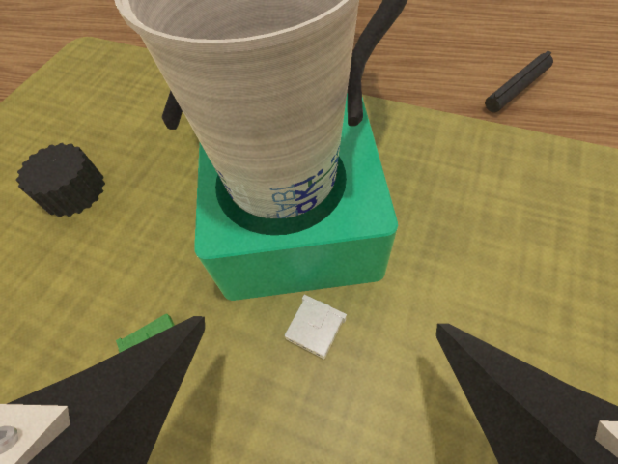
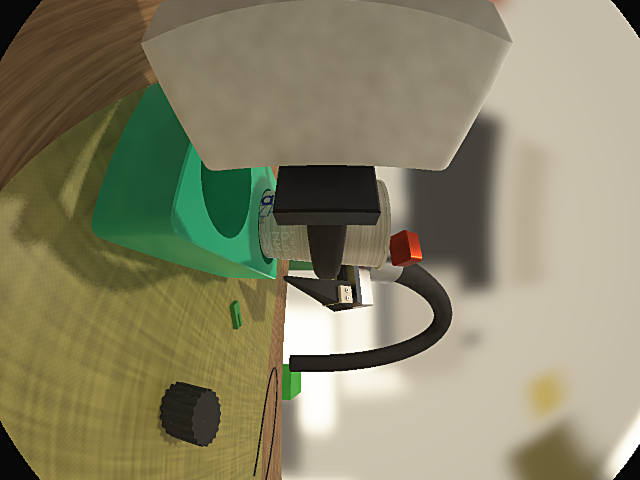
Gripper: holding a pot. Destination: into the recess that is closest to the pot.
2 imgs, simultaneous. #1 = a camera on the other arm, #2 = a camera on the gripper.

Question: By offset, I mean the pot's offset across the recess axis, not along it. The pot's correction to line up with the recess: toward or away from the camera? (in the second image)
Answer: Away
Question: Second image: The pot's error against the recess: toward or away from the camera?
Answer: Toward
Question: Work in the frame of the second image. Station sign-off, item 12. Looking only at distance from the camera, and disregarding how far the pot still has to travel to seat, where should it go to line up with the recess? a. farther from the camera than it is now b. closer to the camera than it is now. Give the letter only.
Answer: a
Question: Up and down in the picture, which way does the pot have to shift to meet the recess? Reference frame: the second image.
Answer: Down
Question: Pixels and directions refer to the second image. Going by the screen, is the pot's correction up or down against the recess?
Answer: The correction is down on the screen.
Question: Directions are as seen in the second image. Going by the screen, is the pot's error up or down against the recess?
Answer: The error is up on the screen.
